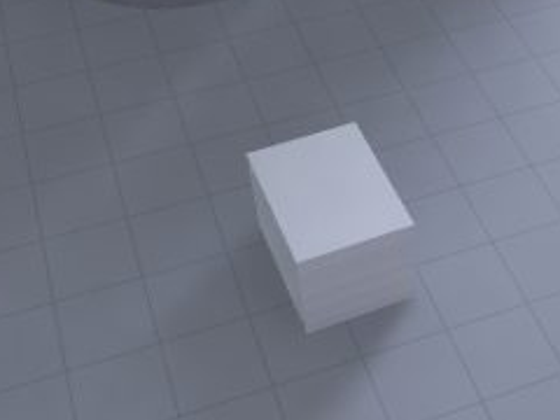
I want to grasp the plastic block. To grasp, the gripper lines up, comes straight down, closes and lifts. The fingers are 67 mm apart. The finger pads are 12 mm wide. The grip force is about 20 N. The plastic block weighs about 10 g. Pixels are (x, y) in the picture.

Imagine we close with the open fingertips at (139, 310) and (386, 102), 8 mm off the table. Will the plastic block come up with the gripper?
No.
